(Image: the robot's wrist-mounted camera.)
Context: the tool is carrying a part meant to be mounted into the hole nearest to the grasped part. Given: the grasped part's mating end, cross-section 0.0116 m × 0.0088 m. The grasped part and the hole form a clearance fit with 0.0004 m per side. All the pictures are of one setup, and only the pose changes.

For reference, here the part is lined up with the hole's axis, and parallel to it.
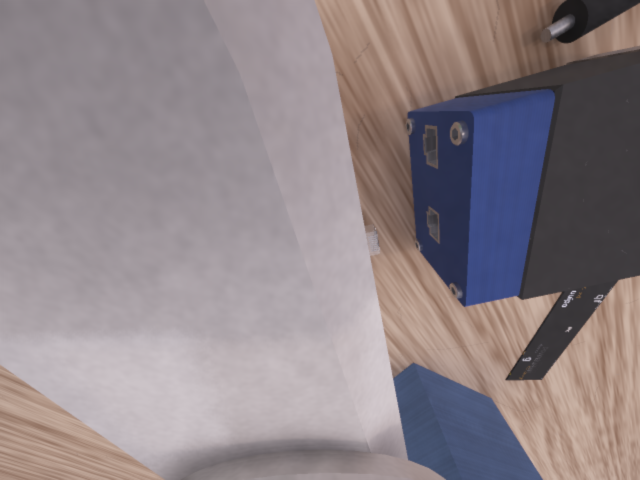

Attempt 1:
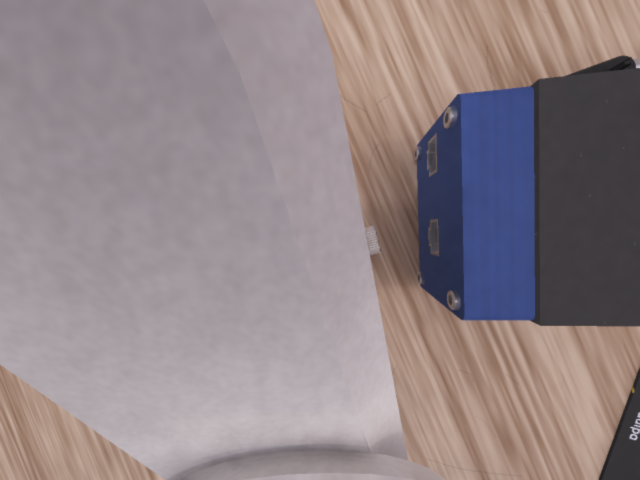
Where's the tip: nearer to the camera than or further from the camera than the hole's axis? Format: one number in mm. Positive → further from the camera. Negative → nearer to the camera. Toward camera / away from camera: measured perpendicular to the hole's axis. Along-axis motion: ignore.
4.7
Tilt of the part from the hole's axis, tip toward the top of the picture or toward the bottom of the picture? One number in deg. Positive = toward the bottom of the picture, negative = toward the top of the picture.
-12
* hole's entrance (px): (434, 237)
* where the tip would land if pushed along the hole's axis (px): (430, 236)
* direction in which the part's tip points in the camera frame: [0.97, -0.24, -0.09]

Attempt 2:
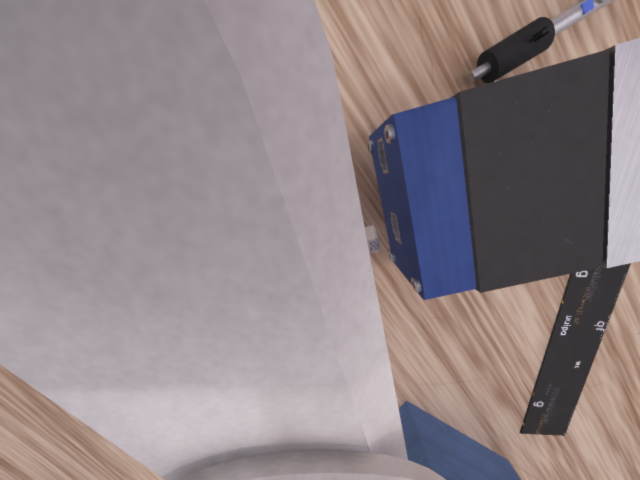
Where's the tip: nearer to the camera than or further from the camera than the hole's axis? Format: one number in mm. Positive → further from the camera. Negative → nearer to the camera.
-7.7
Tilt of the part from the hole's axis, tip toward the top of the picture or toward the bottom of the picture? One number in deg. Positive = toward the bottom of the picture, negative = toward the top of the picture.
0
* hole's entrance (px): (396, 227)
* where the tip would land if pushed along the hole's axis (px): (401, 232)
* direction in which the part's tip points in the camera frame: [0.97, -0.24, -0.09]

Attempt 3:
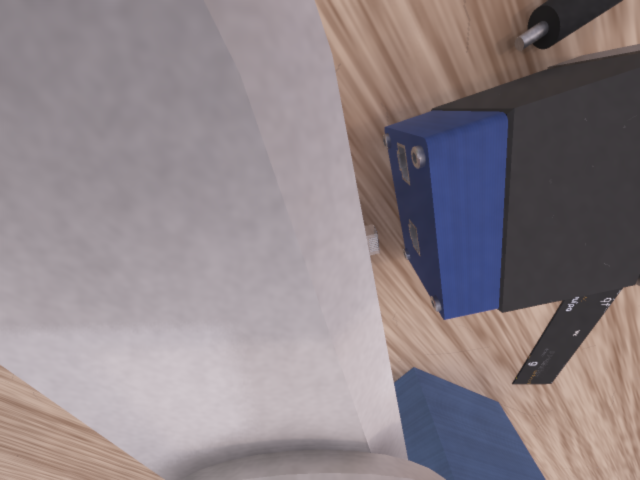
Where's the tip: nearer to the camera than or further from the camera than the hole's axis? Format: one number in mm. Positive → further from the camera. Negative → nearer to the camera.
-1.3
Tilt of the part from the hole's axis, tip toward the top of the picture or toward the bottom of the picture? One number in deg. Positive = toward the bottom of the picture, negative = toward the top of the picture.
2
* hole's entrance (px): (414, 237)
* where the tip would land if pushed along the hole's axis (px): (412, 228)
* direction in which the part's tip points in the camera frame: [0.97, -0.24, -0.09]

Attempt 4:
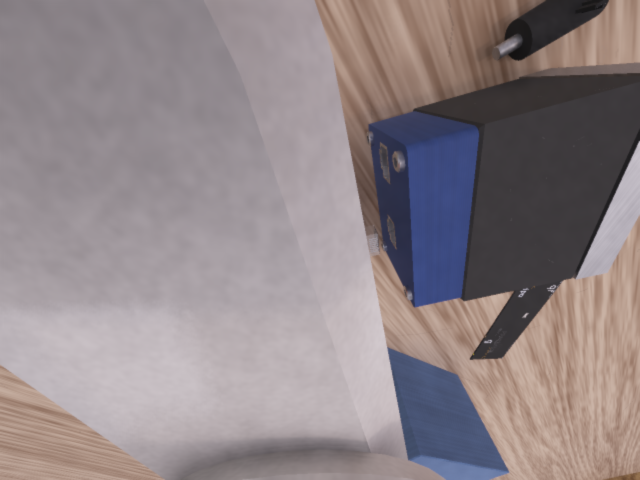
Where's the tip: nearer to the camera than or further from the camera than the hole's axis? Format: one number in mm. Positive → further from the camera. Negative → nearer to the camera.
-6.4
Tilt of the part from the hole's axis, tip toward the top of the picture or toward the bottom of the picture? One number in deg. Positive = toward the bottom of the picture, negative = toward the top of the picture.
1
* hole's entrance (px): (392, 232)
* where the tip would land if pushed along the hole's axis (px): (396, 235)
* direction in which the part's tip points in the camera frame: [0.97, -0.22, -0.07]

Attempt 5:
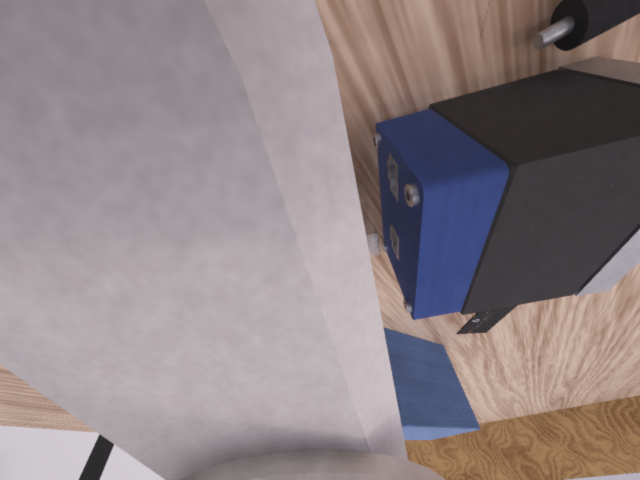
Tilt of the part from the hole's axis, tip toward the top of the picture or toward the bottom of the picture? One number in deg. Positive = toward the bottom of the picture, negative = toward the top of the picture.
0
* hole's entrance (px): (395, 242)
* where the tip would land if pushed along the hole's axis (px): (393, 236)
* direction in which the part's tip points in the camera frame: [0.97, -0.22, -0.06]

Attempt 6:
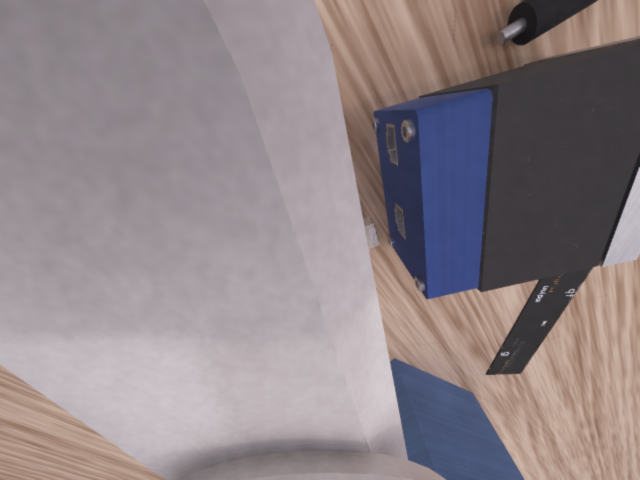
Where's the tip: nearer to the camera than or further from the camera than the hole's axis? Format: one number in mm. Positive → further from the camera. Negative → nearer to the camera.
-2.2
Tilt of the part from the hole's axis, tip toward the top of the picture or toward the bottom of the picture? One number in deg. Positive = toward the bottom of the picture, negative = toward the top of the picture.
-7
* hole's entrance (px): (400, 220)
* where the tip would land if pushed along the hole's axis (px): (402, 223)
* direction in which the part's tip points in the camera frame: [0.93, -0.35, -0.10]

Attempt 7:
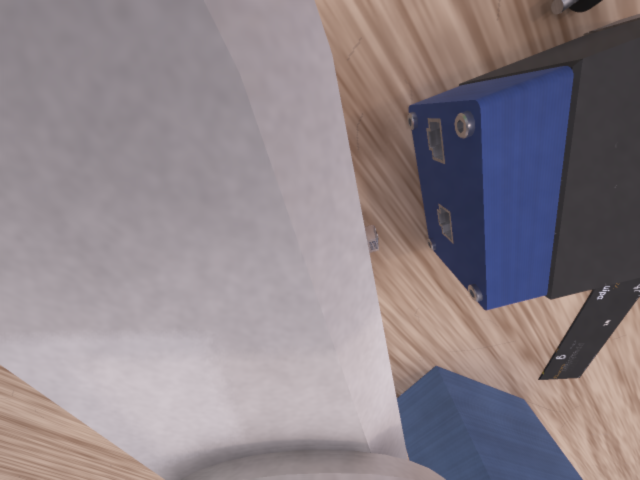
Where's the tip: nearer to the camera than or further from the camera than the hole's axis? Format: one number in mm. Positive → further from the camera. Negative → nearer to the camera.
4.2
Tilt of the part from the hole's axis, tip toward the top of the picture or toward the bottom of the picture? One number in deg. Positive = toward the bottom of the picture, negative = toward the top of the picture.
3
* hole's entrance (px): (446, 223)
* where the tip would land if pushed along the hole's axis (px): (440, 217)
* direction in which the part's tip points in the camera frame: [0.96, -0.25, -0.11]
